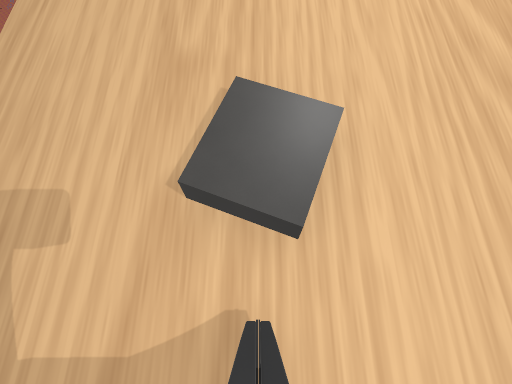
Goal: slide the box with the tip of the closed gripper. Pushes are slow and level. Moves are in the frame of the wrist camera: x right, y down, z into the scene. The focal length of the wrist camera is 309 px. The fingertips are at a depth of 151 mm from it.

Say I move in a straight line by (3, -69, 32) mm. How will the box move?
It slides along with almost no turn.

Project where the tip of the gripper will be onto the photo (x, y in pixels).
(262, 192)

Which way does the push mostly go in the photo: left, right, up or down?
up
